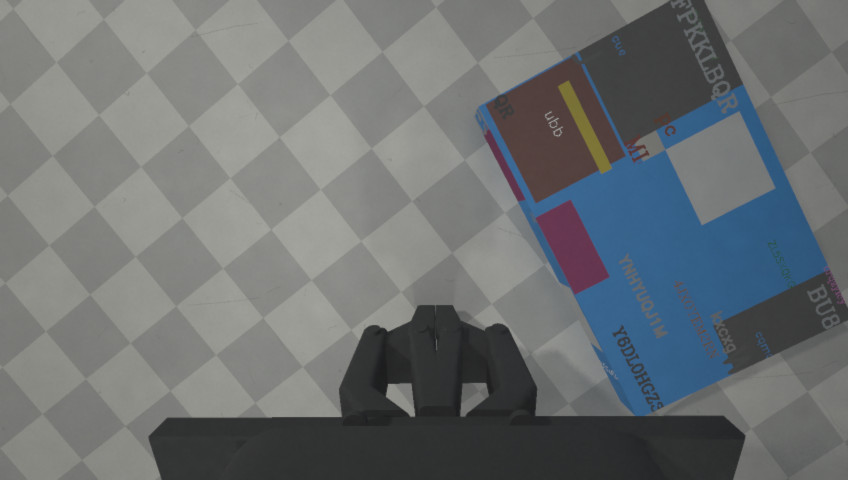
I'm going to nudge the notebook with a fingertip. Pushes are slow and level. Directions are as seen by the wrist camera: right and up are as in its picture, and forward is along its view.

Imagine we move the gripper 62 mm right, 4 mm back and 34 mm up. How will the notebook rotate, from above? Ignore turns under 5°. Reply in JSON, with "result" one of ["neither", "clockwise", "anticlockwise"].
{"result": "neither"}

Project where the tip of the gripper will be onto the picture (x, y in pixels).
(597, 236)

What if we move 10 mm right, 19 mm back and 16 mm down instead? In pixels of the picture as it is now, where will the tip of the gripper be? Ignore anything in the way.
(468, 385)

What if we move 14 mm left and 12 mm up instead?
(399, 292)
